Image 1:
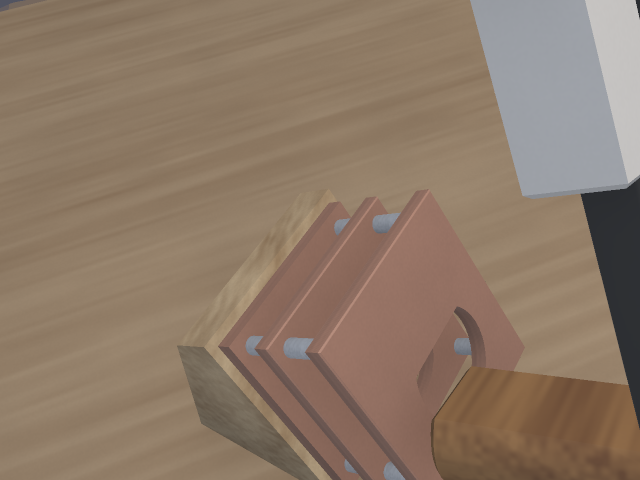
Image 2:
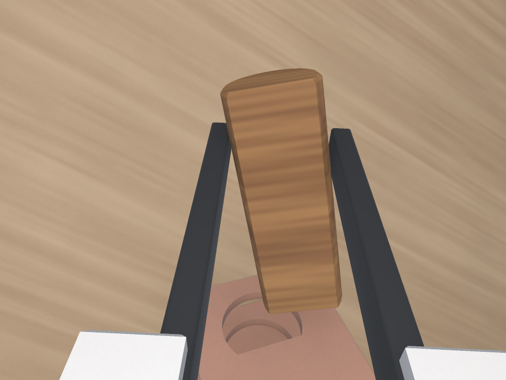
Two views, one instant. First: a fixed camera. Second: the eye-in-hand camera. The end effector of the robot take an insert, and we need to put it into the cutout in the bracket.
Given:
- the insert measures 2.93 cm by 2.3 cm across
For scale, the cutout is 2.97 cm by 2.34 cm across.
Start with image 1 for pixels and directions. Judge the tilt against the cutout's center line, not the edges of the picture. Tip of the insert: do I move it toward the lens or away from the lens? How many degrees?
Away from the lens, 16°
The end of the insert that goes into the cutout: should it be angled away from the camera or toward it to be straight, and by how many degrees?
Away from the camera, 16°
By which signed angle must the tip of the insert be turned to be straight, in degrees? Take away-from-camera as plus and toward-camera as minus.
+16°
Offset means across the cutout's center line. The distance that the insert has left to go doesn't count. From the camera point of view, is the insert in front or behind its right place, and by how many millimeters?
In front, 8.3 mm
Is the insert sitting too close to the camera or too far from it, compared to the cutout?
Too close
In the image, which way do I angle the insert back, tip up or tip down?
Tip down
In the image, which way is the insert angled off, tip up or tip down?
Tip up
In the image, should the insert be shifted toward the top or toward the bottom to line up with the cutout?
Toward the top
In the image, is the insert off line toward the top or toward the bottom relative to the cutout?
Toward the bottom
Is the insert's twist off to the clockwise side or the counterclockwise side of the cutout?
clockwise
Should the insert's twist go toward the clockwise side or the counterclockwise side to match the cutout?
counterclockwise
